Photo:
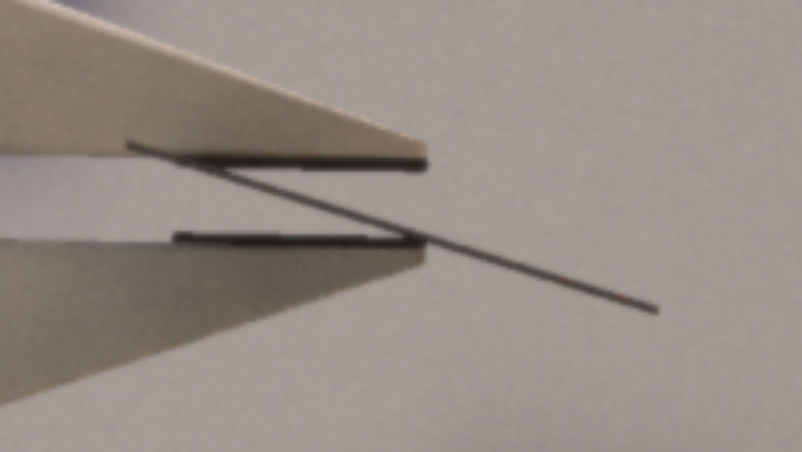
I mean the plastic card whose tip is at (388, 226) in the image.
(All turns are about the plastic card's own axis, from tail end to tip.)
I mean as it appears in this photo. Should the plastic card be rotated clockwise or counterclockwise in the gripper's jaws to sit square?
counterclockwise
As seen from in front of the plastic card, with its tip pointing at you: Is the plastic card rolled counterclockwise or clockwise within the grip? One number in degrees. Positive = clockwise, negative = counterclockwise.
+16
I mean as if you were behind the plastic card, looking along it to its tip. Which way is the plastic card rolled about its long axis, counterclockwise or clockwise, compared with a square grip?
counterclockwise
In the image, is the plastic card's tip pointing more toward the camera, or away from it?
toward
